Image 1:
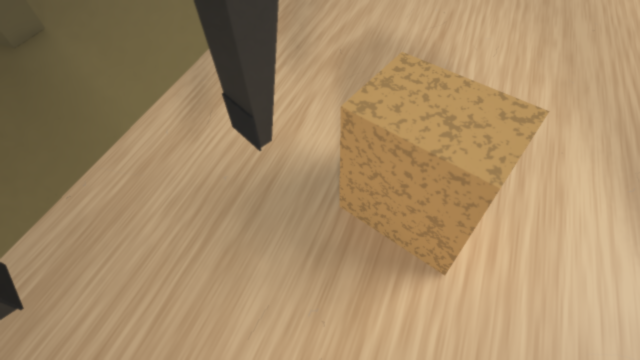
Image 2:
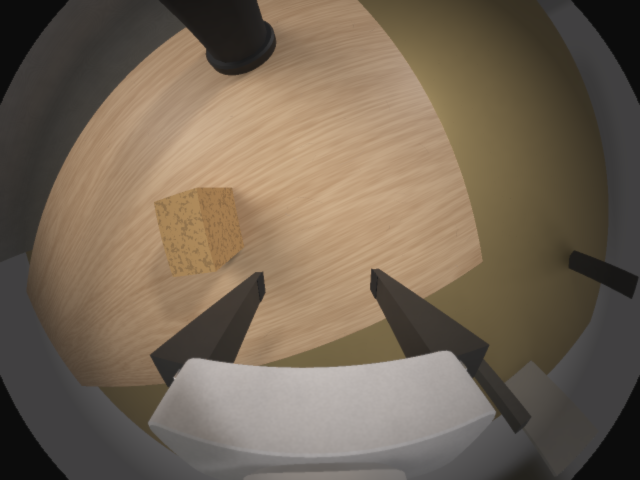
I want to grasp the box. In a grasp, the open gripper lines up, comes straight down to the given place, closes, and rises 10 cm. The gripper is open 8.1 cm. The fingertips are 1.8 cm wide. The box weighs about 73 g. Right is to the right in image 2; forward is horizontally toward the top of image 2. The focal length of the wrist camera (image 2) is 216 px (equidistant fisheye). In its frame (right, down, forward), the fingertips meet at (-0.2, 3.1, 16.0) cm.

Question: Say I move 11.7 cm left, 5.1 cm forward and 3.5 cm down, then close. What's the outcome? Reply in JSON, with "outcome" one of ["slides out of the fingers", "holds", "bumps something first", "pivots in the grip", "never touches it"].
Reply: {"outcome": "holds"}

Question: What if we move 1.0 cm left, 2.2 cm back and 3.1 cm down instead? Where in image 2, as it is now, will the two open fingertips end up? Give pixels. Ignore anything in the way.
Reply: (263, 289) and (350, 287)

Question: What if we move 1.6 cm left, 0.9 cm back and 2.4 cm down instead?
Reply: (253, 279) and (345, 278)

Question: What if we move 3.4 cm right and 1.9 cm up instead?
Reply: (308, 294) and (420, 286)
